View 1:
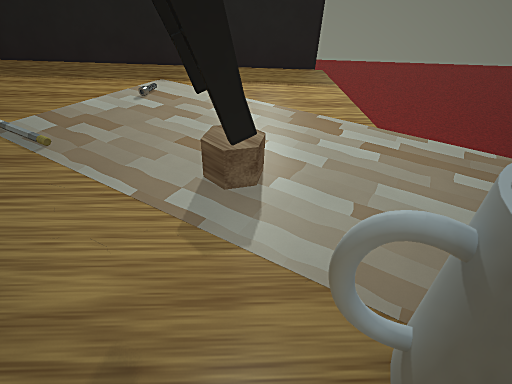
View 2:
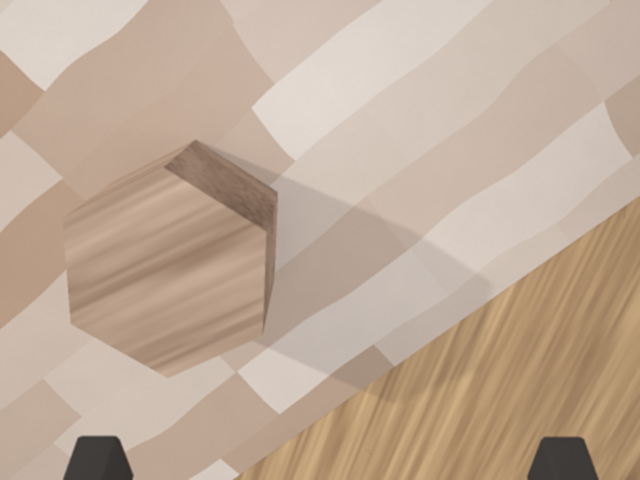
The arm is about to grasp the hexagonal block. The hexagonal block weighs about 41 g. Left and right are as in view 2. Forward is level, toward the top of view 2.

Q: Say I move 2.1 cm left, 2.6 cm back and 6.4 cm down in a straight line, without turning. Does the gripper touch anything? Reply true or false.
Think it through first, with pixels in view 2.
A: Path of the gripper's tip: (329, 456) to (258, 388)
Height above the table: 7.3 cm to 0.9 cm
Nothing is in the way.
Answer: false
